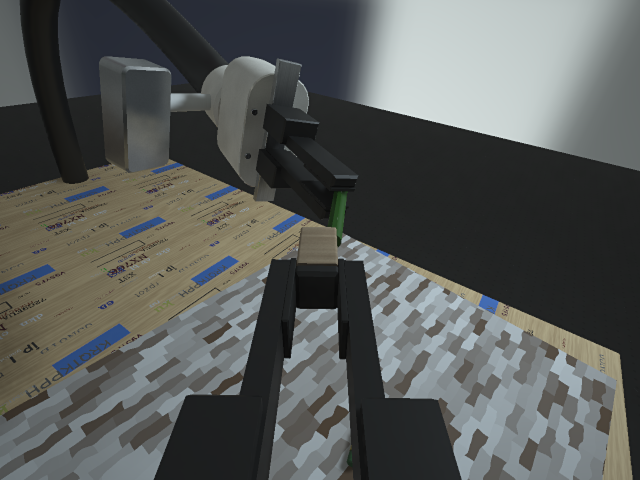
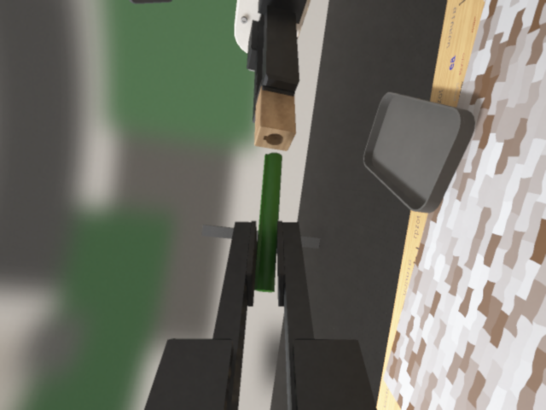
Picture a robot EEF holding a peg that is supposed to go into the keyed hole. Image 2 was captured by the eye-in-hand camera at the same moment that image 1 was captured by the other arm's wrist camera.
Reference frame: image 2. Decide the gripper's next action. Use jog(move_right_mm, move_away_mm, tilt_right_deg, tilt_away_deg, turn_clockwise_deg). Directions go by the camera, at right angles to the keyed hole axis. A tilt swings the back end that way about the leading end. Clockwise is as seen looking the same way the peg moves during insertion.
jog(0.0, -7.2, 4, -5, -1)
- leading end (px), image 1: (333, 241)
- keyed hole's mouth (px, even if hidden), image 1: (318, 244)
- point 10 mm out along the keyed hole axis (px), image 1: (318, 233)
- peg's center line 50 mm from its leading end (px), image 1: (340, 195)
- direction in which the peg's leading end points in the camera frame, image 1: [-0.12, 0.55, -0.83]
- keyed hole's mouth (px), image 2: (274, 139)
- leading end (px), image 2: (274, 156)
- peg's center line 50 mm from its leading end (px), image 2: (268, 248)
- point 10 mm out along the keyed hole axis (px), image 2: (274, 155)
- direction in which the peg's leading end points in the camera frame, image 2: [0.06, -0.92, 0.38]
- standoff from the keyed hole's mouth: 5.4 mm
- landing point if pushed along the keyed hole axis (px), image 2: (274, 148)
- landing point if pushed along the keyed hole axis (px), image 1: (333, 247)
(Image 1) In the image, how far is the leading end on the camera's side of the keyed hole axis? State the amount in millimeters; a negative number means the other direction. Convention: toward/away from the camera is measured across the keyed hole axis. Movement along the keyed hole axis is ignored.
-2.0
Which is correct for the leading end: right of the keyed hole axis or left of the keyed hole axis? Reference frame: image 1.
right
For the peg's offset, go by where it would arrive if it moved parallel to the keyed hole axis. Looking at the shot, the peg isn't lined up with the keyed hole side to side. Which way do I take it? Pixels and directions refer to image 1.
Left
